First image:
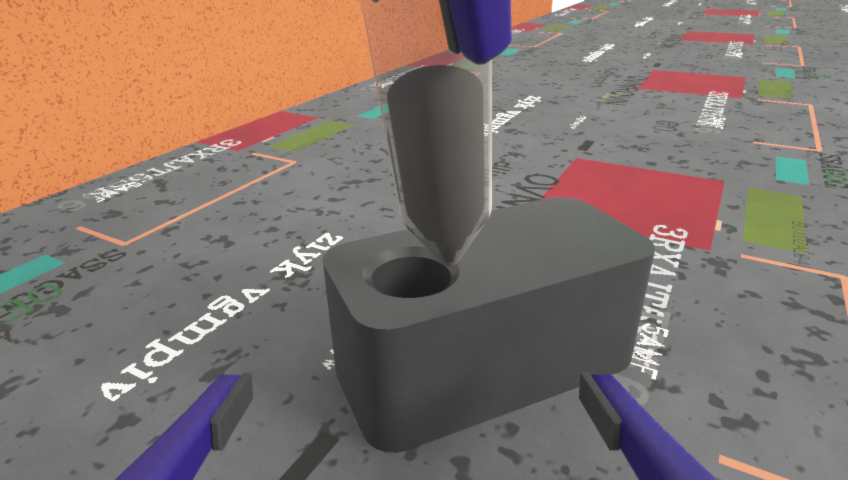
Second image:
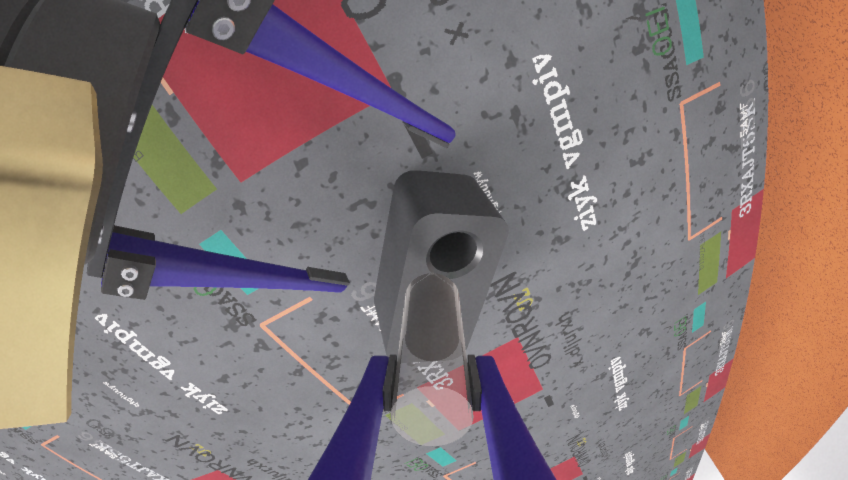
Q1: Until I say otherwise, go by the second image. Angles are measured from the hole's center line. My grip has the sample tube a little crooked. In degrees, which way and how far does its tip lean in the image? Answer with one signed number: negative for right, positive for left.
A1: -7.6°

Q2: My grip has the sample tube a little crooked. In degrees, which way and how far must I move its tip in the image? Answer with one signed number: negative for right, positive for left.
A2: 7.6°

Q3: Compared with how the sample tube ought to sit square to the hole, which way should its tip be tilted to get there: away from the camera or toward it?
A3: Toward it

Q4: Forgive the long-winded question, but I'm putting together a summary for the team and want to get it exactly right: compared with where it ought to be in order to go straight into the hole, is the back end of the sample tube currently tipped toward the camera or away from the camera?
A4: Toward

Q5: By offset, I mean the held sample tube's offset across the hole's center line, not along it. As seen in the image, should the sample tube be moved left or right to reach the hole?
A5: Right

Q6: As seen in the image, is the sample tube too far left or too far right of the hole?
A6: Too far left
